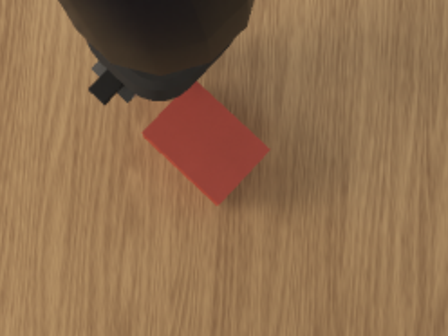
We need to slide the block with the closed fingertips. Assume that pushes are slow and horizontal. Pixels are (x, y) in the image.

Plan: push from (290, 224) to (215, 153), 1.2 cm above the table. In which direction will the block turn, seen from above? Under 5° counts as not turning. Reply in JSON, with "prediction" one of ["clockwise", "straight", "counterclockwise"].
{"prediction": "straight"}
